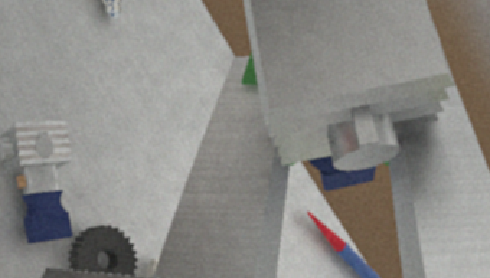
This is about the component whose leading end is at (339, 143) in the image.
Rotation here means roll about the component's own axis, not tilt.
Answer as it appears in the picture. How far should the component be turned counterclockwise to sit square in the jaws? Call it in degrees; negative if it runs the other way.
-13
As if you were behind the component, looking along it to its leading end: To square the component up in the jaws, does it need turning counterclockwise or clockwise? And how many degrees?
clockwise, 13°
